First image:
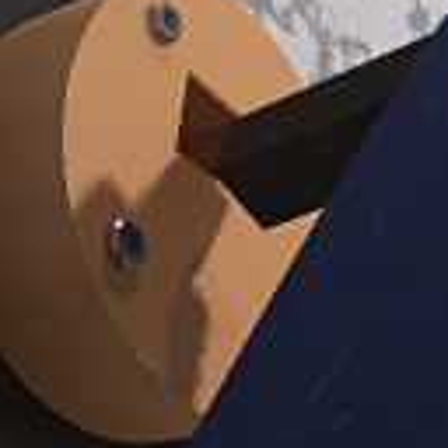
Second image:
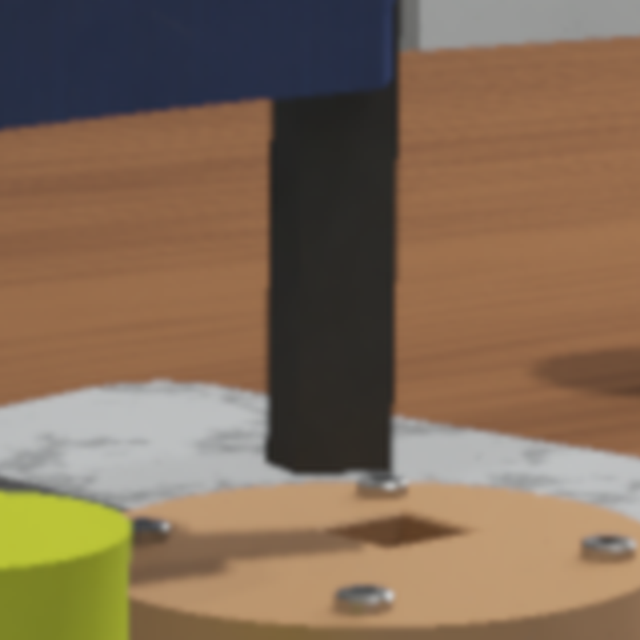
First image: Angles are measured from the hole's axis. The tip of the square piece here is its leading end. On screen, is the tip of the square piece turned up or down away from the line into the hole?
down
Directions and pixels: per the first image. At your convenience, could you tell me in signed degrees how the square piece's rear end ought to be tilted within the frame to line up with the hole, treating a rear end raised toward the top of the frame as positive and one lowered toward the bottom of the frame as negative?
-6°
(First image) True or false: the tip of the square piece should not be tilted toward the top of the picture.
False
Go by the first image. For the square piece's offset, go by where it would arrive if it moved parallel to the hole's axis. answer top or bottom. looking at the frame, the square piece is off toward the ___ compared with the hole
bottom
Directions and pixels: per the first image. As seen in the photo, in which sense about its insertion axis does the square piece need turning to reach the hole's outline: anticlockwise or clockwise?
anticlockwise
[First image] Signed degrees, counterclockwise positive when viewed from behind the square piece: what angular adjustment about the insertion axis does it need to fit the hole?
+20
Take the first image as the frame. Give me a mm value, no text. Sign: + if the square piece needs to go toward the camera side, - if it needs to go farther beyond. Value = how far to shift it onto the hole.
-6.7
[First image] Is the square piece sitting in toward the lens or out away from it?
in
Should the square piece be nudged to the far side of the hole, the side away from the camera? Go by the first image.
Yes
